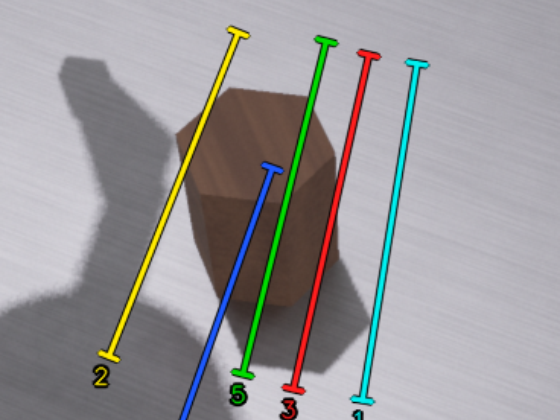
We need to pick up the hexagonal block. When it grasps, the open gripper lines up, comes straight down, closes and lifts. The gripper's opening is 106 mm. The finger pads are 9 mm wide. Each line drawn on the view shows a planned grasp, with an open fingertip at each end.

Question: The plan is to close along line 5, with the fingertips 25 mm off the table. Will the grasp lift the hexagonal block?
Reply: Yes.
